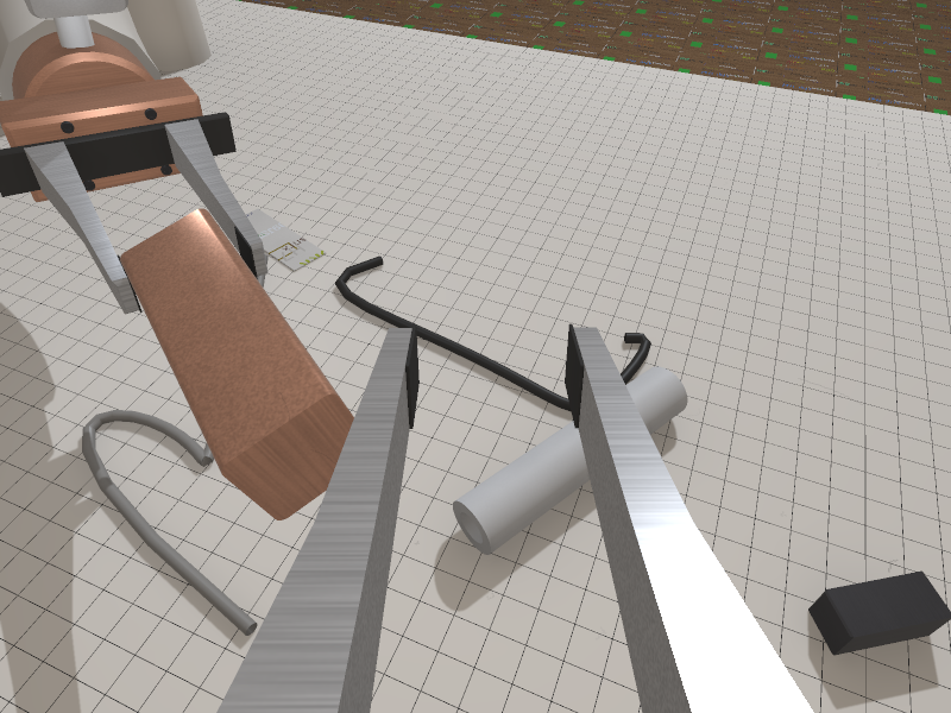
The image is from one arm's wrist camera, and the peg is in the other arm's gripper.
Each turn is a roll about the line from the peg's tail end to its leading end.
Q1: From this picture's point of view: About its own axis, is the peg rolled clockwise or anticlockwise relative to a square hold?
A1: anticlockwise
